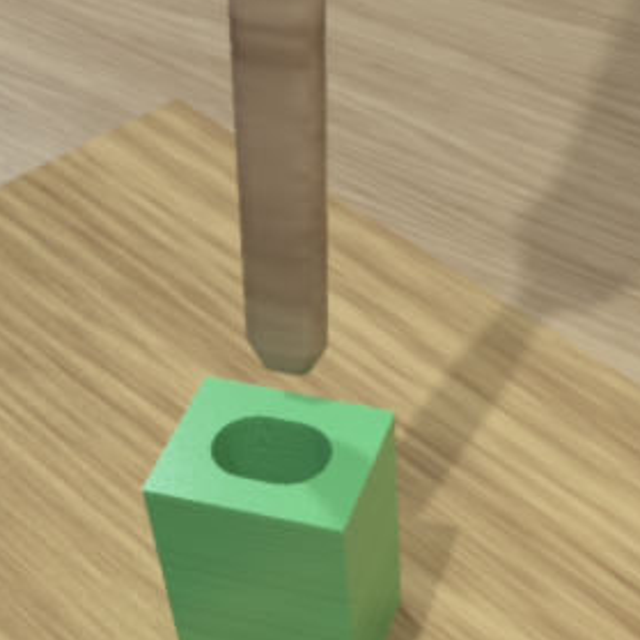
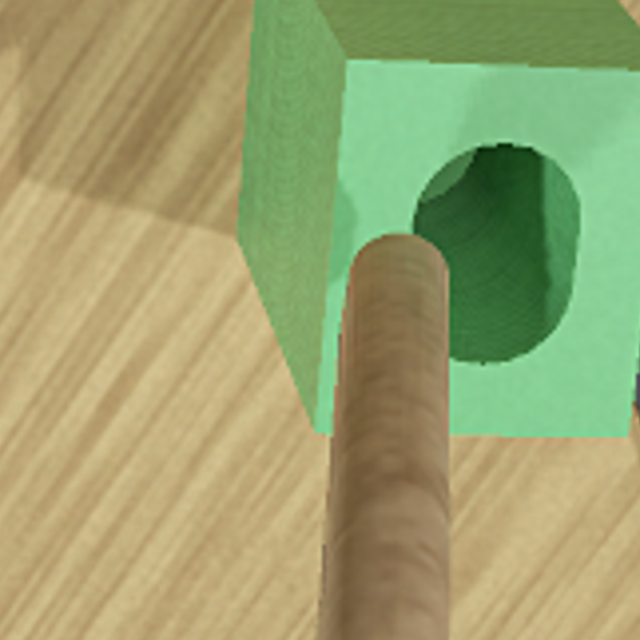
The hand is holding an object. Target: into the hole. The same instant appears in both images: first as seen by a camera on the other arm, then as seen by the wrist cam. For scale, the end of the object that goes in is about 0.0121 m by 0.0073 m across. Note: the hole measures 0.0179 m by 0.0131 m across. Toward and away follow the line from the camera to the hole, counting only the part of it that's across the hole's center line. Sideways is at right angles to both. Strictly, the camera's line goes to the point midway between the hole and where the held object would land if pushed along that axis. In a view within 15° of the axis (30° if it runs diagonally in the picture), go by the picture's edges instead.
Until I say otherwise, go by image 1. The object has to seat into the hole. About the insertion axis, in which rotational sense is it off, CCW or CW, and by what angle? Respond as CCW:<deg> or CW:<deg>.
CW:4
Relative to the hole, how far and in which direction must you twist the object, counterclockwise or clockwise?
Twist it 4° counterclockwise.
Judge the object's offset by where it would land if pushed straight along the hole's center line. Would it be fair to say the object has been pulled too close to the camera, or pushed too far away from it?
pushed
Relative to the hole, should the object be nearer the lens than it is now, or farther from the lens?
Nearer
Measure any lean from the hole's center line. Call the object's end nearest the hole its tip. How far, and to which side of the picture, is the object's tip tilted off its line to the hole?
4° to the left
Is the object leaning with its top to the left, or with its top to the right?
Top to the right
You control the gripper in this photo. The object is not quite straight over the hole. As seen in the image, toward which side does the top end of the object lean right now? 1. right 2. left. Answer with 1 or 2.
1
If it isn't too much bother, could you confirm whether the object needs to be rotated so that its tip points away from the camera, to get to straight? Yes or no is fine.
Yes
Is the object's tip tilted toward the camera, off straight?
Yes.
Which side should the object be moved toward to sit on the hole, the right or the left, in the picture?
left
